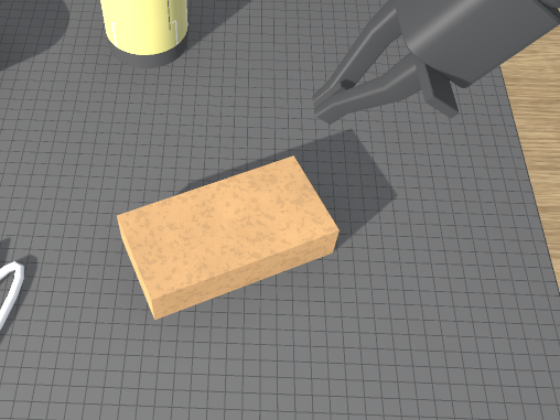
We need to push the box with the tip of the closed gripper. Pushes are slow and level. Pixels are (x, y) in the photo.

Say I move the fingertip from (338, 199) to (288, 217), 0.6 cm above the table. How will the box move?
It slides along with almost no turn.
